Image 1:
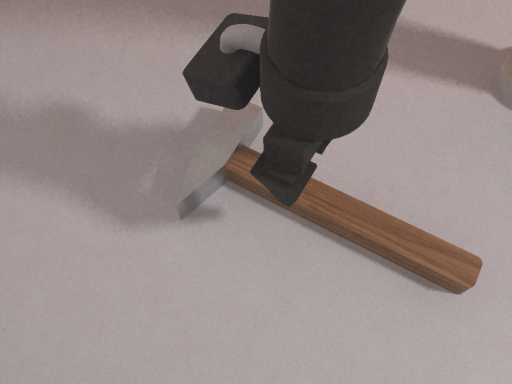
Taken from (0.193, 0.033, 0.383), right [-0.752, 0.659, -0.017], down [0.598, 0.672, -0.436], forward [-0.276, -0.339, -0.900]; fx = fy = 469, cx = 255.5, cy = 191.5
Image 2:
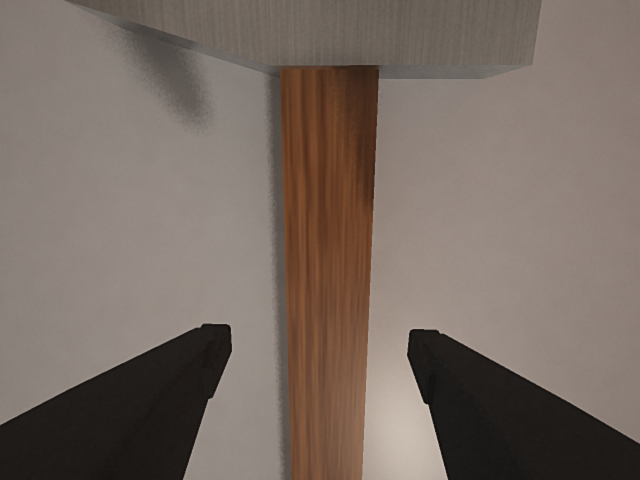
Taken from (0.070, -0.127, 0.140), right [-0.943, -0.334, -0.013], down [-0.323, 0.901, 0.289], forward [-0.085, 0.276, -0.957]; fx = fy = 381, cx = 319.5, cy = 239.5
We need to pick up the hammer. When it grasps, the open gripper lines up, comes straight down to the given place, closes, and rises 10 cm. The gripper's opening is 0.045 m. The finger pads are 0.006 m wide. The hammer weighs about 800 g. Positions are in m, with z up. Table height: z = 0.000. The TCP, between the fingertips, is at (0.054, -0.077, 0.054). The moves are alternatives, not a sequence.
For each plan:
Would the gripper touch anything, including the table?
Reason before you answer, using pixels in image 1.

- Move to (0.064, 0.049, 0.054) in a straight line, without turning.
Path of the gripper's tip: (303, 174) to (419, 302)
Height above the table: 0.054 m to 0.054 m
Nothing is in the way.
Answer: No

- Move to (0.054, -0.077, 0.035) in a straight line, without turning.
Path of the gripper's tip: (303, 174) to (302, 185)
Height above the table: 0.054 m to 0.035 m
Nothing is in the way.
Answer: No
